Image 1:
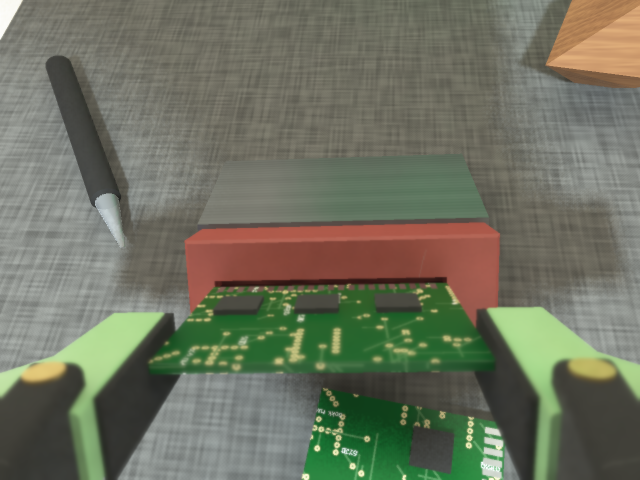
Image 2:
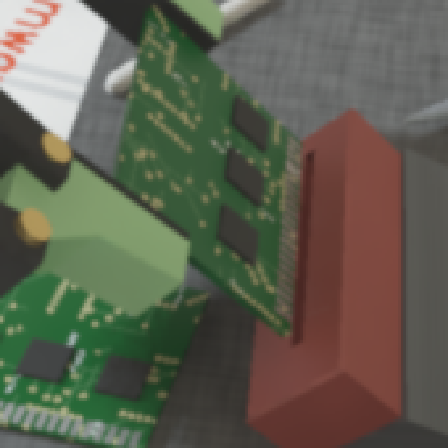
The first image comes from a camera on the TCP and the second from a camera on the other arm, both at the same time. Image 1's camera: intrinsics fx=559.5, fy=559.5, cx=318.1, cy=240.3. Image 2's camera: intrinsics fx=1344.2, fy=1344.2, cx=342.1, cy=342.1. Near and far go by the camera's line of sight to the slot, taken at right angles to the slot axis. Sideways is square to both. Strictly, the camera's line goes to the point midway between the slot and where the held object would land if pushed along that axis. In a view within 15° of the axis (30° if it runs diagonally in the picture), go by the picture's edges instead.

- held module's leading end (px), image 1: (329, 288)
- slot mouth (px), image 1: (329, 284)
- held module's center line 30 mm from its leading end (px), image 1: (321, 344)
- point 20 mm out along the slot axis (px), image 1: (324, 316)
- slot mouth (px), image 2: (303, 241)
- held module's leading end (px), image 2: (294, 235)
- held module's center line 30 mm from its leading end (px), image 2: (169, 127)
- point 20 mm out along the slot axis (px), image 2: (223, 172)
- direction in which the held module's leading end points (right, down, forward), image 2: [0.64, 0.52, 0.56]
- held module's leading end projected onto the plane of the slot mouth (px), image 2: (302, 242)
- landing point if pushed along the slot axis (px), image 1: (329, 285)
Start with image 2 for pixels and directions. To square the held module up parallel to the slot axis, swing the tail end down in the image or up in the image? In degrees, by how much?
0°
